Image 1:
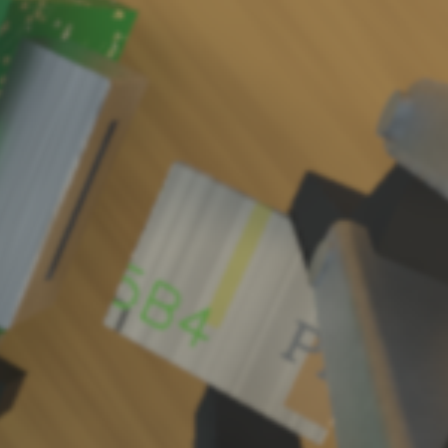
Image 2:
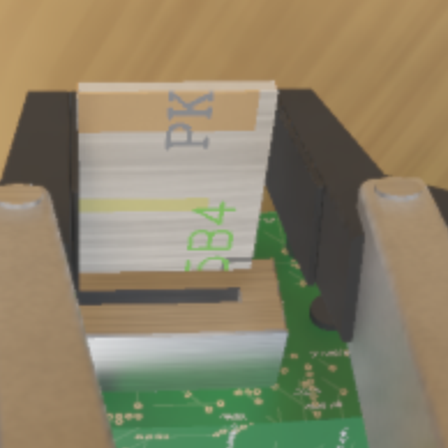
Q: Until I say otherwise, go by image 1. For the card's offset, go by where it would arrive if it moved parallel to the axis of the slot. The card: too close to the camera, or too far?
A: Too close
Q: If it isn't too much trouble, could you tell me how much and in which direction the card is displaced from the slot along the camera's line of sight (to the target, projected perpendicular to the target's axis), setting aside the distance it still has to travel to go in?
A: 3.8 mm toward the camera
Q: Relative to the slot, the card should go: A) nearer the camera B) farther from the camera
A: B
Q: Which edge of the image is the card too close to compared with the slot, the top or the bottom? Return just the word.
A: bottom
